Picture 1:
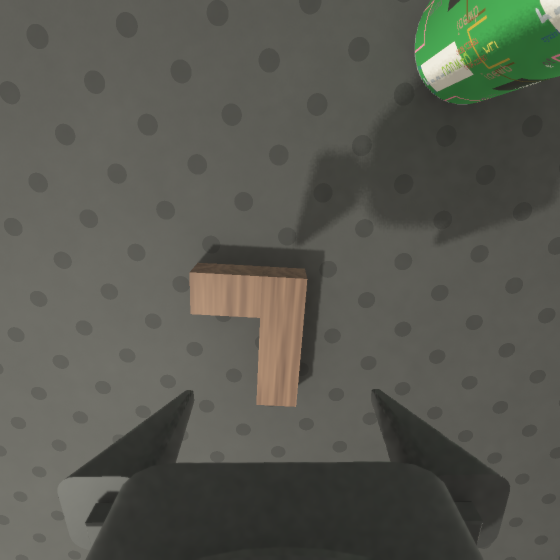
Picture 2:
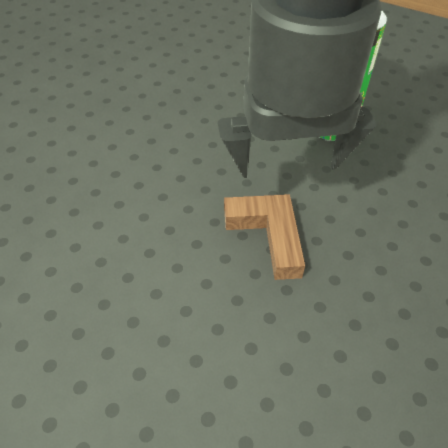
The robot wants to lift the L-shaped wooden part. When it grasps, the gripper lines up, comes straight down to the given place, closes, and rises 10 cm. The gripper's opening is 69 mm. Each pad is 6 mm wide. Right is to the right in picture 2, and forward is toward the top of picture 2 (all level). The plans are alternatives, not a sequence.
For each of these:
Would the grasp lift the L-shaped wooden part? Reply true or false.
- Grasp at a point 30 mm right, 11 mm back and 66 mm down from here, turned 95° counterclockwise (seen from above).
false
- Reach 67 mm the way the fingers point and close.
true
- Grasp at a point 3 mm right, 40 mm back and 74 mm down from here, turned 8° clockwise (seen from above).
true
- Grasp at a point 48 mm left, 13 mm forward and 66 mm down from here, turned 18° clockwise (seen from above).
false
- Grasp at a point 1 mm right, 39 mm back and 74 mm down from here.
true
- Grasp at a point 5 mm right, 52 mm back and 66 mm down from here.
true
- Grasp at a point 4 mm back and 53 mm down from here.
false
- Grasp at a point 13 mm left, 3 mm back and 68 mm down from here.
true
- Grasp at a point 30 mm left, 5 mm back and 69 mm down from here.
false
